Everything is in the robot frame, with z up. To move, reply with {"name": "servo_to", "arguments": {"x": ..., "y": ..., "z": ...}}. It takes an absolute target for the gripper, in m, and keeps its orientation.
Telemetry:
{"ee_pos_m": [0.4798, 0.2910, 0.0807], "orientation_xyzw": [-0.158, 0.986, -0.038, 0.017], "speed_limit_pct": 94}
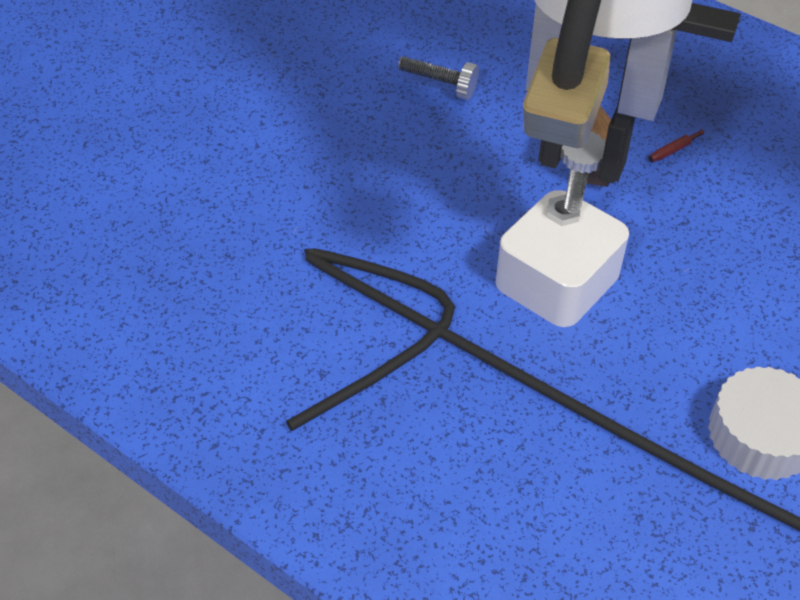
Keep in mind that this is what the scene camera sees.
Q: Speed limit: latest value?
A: 94%

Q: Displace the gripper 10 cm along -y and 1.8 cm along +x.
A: {"name": "servo_to", "arguments": {"x": 0.4978, "y": 0.1910, "z": 0.0807}}
